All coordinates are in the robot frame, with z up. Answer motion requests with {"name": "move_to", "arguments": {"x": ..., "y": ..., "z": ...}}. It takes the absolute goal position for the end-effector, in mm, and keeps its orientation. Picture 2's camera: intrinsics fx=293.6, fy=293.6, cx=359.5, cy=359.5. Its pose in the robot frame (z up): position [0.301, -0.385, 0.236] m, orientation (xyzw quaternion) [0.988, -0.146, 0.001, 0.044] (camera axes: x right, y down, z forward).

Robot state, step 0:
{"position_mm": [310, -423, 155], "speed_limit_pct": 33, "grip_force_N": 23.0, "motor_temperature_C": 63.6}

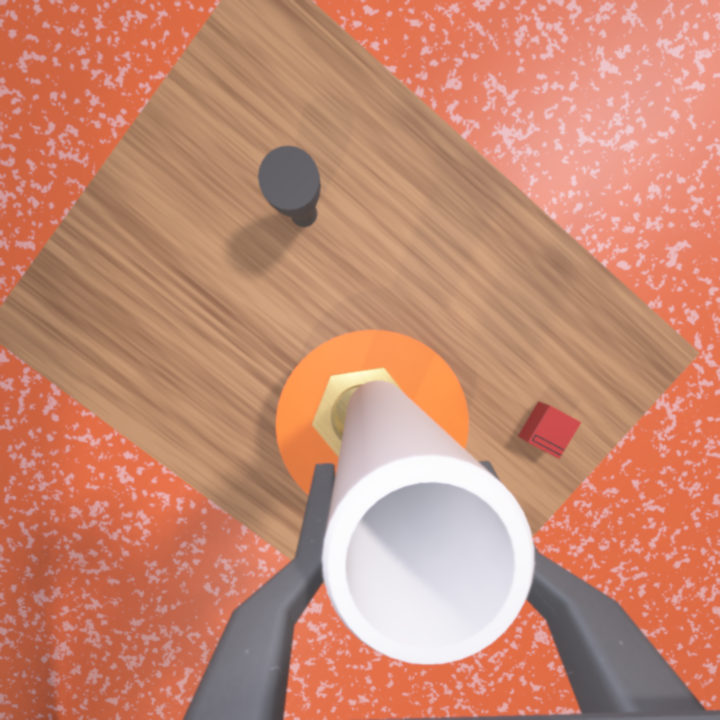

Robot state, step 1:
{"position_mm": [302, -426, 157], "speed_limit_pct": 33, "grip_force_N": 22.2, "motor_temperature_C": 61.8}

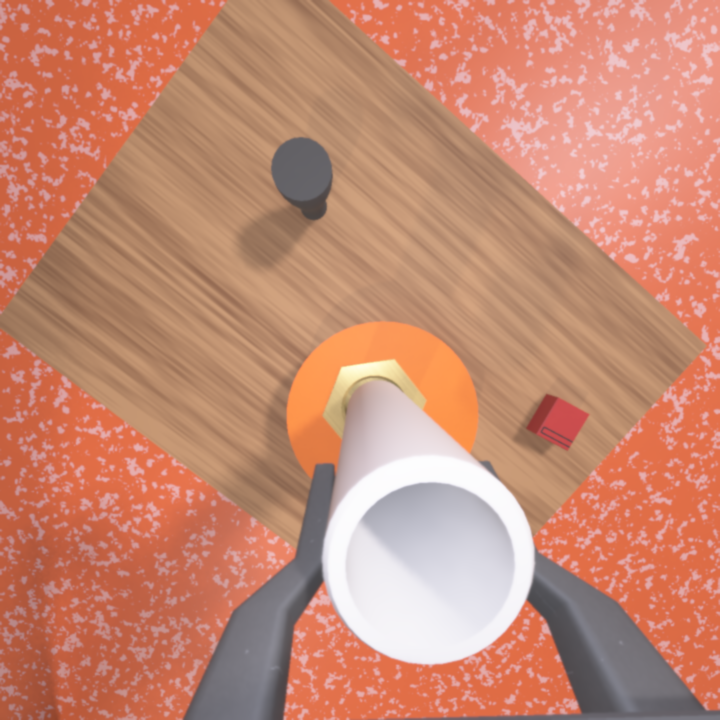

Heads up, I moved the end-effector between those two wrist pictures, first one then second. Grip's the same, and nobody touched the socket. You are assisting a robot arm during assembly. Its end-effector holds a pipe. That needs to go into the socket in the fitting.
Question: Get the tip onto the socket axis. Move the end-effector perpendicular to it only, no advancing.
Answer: {"name": "move_to", "arguments": {"x": 300, "y": -426, "z": 157}}
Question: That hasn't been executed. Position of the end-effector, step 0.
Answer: [310, -423, 155]
